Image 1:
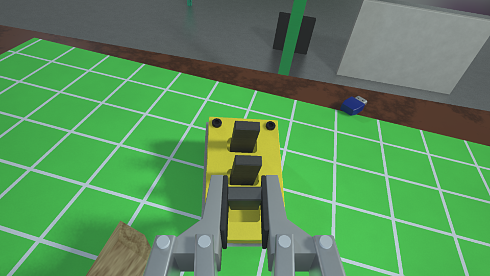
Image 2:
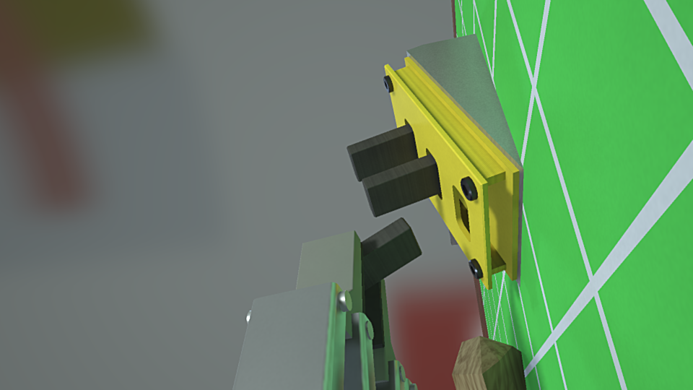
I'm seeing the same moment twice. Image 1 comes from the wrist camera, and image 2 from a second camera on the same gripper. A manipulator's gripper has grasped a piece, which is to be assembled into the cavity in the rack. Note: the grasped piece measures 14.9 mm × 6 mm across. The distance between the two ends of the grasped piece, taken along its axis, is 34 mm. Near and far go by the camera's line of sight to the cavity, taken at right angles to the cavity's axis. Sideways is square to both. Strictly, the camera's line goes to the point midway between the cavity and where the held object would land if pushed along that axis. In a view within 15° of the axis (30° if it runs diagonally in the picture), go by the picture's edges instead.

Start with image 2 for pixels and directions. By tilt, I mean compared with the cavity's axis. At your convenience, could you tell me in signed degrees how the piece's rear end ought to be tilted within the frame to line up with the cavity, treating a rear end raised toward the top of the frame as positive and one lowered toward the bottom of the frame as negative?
+11°
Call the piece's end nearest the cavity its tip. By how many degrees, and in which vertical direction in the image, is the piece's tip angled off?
11° up
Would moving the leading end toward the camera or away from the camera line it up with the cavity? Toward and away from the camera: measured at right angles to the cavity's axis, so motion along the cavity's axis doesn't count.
Toward
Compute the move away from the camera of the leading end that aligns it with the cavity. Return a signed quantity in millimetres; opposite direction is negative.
-1.2
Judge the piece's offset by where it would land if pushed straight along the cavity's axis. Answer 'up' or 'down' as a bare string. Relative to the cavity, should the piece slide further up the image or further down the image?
up
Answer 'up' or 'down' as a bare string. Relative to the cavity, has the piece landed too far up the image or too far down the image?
down
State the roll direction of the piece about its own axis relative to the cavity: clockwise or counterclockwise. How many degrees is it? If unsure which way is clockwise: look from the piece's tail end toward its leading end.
Clockwise, 1°
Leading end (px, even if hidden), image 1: [244, 204]
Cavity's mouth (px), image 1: [243, 212]
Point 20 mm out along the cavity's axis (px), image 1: [248, 202]
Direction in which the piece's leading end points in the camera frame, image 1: [0.00, 0.35, 0.94]
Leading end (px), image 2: [412, 235]
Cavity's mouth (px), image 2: [461, 213]
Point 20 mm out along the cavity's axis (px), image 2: [403, 235]
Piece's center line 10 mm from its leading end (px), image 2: [386, 252]
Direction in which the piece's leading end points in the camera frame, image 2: [0.85, -0.53, 0.04]
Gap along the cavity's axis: 16.9 mm
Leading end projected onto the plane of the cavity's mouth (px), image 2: [461, 217]
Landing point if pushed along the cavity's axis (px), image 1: [240, 212]
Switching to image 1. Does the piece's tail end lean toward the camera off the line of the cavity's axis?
Yes
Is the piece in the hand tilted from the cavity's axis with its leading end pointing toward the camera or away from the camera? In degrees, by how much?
Away, 11°
